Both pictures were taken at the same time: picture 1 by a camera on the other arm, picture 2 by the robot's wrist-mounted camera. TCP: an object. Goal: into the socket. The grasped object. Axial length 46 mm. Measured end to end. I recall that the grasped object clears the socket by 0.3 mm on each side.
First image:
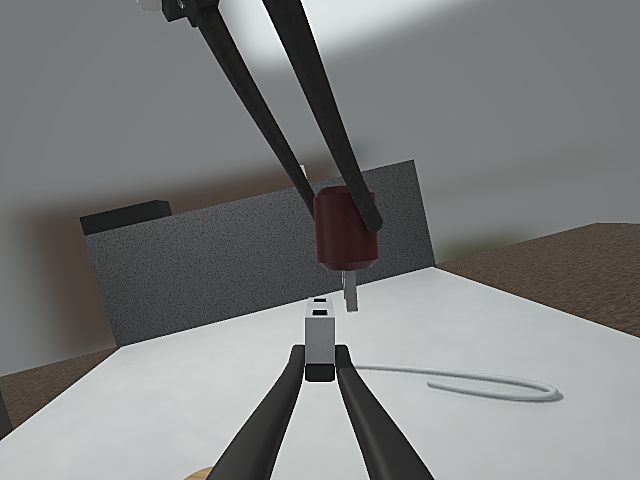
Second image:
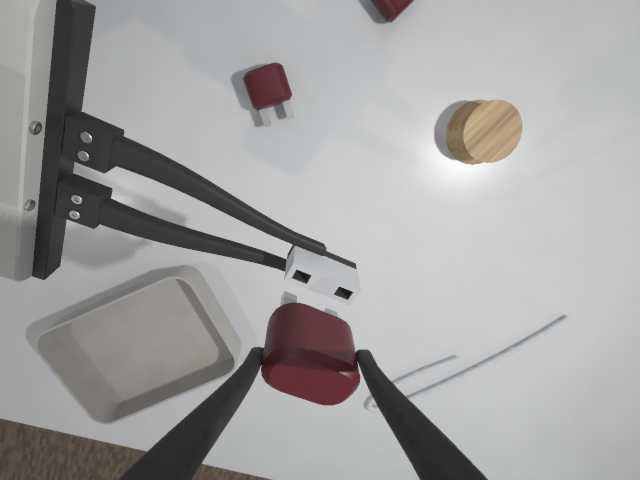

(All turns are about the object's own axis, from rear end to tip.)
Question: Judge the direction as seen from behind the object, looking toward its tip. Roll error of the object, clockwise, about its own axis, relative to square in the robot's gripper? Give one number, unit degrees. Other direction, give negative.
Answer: 26.2
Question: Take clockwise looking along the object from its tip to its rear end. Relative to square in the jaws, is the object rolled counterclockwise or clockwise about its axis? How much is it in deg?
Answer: counterclockwise, 26.2°
